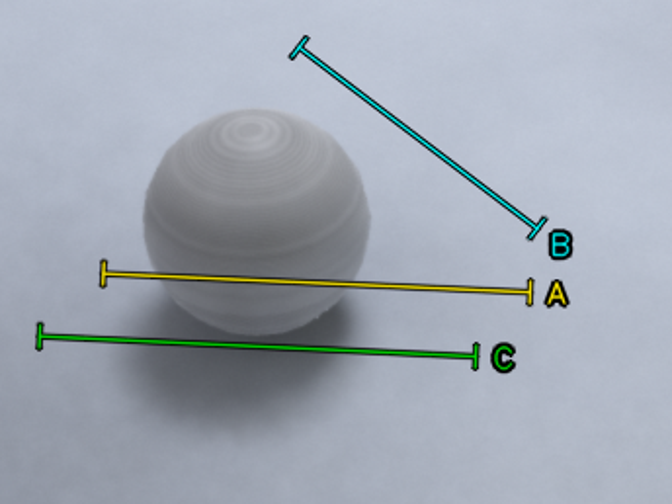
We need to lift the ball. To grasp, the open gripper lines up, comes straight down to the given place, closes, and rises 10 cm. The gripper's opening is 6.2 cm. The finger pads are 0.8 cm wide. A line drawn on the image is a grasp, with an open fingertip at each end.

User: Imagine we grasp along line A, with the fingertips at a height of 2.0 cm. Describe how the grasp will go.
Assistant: A finger catches its edge, and pushes it aside.
